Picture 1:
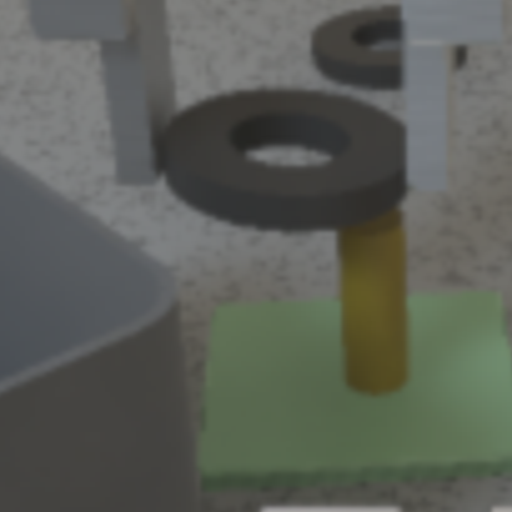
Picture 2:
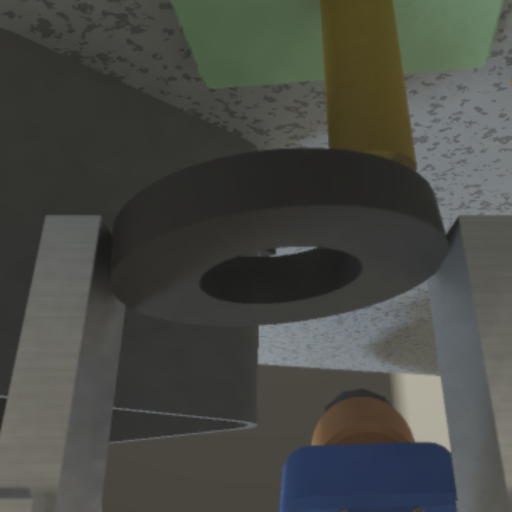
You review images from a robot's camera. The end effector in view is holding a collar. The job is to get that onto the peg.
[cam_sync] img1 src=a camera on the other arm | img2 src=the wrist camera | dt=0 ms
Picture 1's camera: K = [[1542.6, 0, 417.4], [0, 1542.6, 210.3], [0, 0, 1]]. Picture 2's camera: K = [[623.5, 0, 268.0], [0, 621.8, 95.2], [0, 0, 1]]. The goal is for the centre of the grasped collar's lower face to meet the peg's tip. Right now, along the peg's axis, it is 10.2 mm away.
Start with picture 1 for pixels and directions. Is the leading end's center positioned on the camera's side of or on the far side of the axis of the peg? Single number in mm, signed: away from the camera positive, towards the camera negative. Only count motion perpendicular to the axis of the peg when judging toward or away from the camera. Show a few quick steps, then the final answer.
Picture 1: leading end at [288, 173], peg at [370, 217]
Picture 2: leading end at [275, 227], peg at [373, 171]
Let g be the gap along the axis, d the offset away from picture 1's camera, and s the offset to the right in picture 1
s ≈ -16.5 mm
In picture 1 it looks 9.9 mm out along the axis: 0.87 g + 0.49 d + 0.01 s = 9.9
In picture 2 it looks 7.9 mm out along the axis: 0.9 g - 0.44 d + 0.01 s = 7.9
Solving: g = 10.2 mm, d = 2.5 mm
Answer: 2.5
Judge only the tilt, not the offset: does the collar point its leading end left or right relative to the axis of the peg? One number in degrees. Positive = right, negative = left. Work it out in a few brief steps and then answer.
Leading end at [288, 173]
10 mm back along its center line: [290, 130]
If it were straight, that would be at [285, 130]
The difference has a component of 4.8 px right
At about 4.88 px/mm, that's 4.8 / 4.88 = 1.0 mm
Its back end leans asin(1.0 / 10) = 6° that way, so its leading end points left
Answer: -6
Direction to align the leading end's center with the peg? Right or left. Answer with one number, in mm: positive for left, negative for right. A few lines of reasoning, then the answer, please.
Leading end at [288, 173], peg at [370, 217]
Gap along the axis ≈ 10.2 mm
Pushed straight on, it lands at [291, 216]
Its miss has a component of 78.3 px left
Scale that way ≈ 4.73 px/mm
Offset = 78.3 / 4.73 = 16.6 mm
Answer: -16.6
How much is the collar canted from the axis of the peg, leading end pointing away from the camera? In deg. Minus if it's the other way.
-1
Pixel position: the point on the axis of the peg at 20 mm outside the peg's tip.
[366, 132]
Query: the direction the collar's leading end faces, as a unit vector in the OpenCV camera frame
[-0.07, 0.88, 0.46]
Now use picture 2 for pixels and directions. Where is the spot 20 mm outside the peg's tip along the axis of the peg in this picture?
[385, 288]
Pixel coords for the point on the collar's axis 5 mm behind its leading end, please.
[279, 257]
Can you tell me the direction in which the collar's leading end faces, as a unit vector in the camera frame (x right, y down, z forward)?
[-0.09, -0.81, 0.57]
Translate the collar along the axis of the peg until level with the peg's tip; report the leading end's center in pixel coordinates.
[275, 171]
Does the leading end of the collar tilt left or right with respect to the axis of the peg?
Left
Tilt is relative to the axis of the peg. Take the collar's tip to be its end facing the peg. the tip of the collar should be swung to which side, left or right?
right
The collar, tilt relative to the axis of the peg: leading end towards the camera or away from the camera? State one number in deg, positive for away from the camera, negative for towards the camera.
1
